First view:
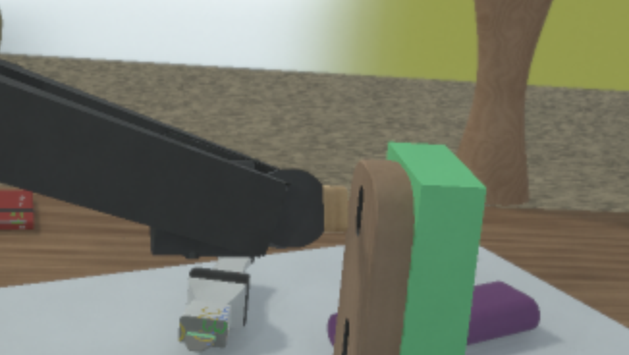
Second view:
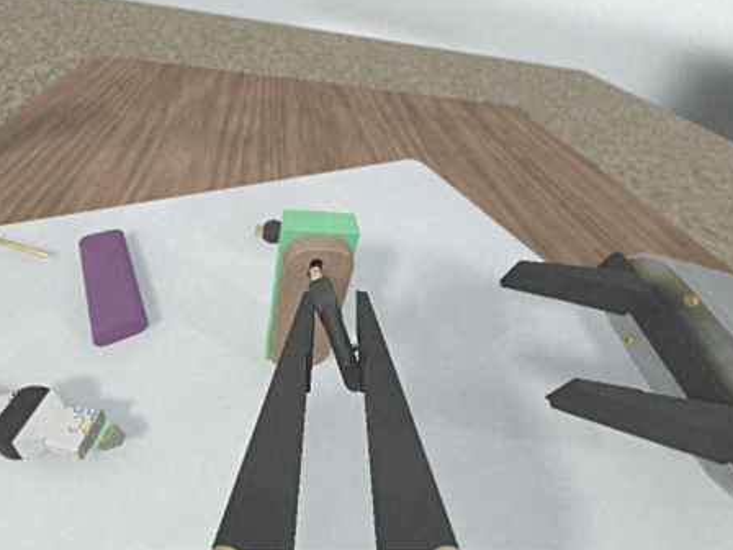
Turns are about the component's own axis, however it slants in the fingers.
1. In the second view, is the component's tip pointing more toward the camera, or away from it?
away
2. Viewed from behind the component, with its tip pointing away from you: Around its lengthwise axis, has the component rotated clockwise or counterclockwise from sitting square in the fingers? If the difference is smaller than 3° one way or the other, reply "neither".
counterclockwise
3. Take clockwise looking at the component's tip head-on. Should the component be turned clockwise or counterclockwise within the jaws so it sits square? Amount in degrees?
12° counterclockwise
